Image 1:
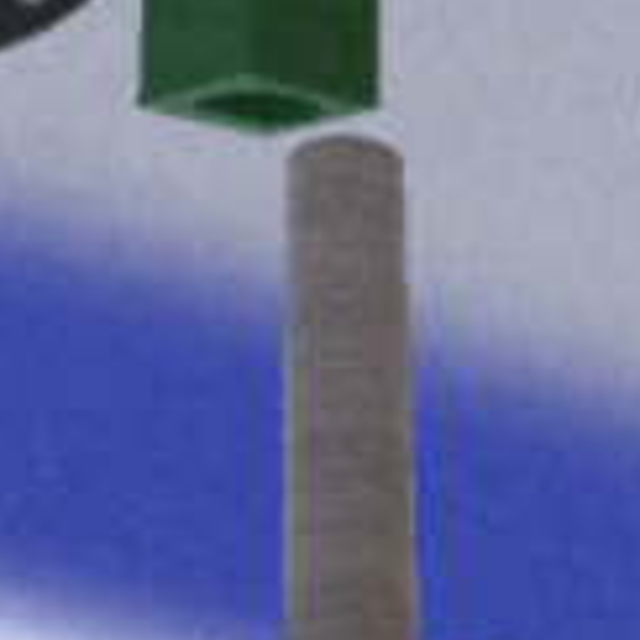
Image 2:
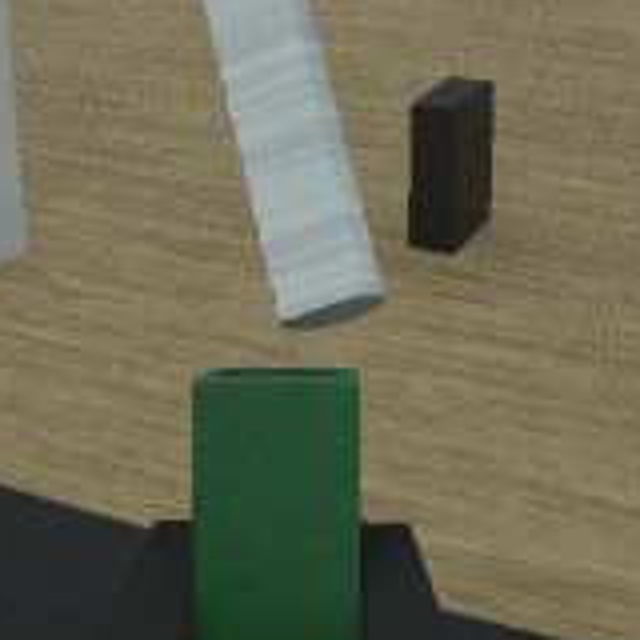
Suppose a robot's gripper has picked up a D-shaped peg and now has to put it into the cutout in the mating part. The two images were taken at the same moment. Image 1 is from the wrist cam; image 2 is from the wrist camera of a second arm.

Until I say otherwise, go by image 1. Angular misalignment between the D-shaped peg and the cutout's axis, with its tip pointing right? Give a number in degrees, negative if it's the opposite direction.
0
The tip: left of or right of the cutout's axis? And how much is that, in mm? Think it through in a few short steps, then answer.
Tip at (342, 170), cutout at (258, 109)
Gap along the axis ≈ 6.4 mm
Pushed straight in, it lands at (343, 108)
Its miss has a component of 85.4 px right
Scale that way ≈ 9.93 px/mm
Offset = 85.4 / 9.93 = 8.6 mm
Answer: 8.6 mm right
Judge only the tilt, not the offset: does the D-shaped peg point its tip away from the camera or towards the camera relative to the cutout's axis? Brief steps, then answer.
If it were straight, the D-shaped peg would be seen about 77° from end-on
It's seen about 55° from end-on
Its tail end leans 77 - 55 = 22° towards the camera, so its tip points away from the camera
Answer: away
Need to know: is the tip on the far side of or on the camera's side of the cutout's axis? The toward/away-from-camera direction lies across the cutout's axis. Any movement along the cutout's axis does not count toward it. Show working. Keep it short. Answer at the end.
Image 1: tip at (342, 170), cutout at (258, 109)
Image 2: tip at (333, 312), cutout at (280, 373)
Let g be the gap along the axis, d the offset away from image 1's camera, and s the offset to the right in image 1
s ≈ 8.6 mm
In image 1 it looks 5.9 mm out along the axis: 0.97 g + 0.25 d - 0.01 s = 5.9
In image 2 it looks 6.0 mm across the axis (right is positive): 0.63 d + 0.78 s = 6.0
Solving: g = 6.5 mm, d = -1.1 mm
Answer: camera's side
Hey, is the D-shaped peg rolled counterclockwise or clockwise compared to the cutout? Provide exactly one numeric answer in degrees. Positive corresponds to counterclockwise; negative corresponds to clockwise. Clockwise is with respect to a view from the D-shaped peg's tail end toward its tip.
-18
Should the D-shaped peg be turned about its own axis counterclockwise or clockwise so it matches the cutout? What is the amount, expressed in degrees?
18° counterclockwise
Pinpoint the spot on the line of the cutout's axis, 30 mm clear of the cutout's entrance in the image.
(252, 405)
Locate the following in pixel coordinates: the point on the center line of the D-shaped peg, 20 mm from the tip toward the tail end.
(344, 345)
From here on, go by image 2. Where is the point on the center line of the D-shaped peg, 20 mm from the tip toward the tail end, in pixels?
(293, 152)
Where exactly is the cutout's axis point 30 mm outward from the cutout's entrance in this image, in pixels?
(280, 98)
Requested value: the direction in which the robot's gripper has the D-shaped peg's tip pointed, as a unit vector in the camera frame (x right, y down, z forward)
[0.24, 0.93, -0.29]
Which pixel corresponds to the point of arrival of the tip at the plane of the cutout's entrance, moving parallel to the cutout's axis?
(333, 368)
